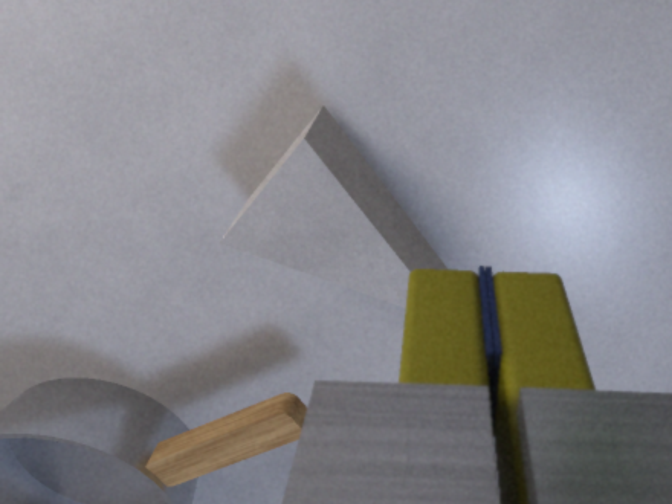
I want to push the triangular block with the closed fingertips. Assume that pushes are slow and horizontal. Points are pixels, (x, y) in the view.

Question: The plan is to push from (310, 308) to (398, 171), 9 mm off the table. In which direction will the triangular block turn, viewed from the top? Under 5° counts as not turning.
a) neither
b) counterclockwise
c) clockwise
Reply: b
